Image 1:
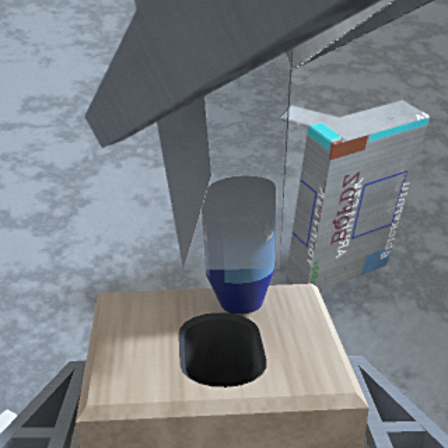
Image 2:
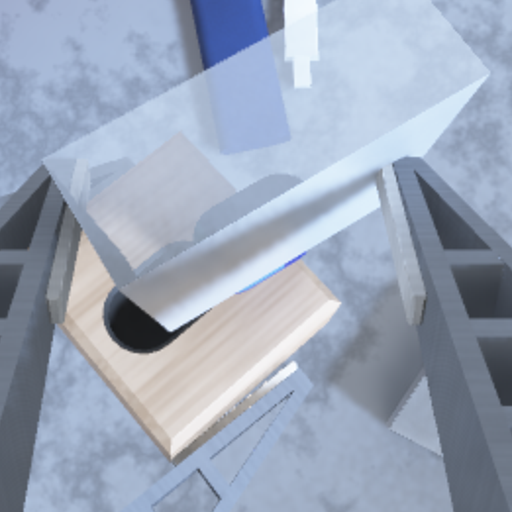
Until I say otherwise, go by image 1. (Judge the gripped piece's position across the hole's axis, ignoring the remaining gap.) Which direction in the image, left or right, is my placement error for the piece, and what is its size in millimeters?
Right, 3.7 mm
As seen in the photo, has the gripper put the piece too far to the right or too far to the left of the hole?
It has put it too far to the right.
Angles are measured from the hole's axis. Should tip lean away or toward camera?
toward
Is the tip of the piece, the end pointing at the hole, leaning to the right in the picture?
Yes
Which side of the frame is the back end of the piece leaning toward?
Left
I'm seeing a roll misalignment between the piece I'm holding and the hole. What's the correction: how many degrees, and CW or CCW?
10° CCW
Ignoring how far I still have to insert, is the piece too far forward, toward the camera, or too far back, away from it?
It's too far back.
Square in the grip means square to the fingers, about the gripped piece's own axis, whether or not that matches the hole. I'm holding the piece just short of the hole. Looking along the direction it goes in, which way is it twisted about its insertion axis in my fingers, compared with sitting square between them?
Counterclockwise
